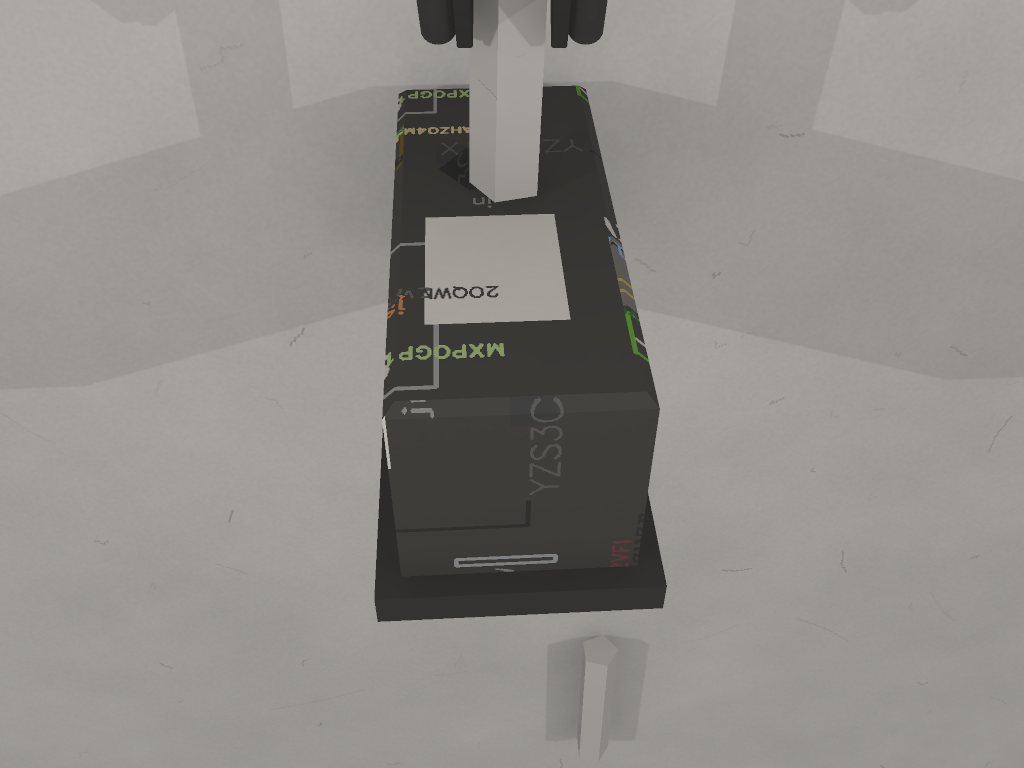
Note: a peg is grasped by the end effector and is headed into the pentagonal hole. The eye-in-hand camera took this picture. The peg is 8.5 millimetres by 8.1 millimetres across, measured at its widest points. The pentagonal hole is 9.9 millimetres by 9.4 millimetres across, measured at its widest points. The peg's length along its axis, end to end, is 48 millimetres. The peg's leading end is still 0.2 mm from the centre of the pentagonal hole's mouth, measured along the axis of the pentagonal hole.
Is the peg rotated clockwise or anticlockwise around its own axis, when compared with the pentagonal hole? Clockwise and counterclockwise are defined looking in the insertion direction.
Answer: clockwise
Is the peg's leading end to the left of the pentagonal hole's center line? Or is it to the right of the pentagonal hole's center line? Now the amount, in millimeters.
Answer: right, 3.1 mm
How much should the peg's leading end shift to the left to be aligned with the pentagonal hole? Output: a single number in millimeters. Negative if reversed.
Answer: 3.1
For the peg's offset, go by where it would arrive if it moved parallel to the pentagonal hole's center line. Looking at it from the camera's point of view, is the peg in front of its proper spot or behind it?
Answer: front
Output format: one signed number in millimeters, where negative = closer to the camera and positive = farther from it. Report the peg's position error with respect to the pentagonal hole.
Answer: -3.9
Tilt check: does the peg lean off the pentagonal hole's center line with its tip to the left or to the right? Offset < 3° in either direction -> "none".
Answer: none
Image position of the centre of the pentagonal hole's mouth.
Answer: (481, 167)
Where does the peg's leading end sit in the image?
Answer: (506, 183)
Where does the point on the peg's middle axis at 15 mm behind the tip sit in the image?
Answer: (510, 65)
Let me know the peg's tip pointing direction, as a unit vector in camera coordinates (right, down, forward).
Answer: [-0.03, 0.73, 0.69]
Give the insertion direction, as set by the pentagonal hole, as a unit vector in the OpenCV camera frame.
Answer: [0.00, 0.73, 0.69]
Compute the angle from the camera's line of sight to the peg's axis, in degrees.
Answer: 58°
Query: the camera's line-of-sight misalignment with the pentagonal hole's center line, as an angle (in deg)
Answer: 59°
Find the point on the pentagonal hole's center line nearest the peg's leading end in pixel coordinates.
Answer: (481, 165)
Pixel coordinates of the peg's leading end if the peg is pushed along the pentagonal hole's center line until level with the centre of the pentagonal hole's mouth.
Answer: (506, 184)
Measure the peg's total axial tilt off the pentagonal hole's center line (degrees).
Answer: 2°
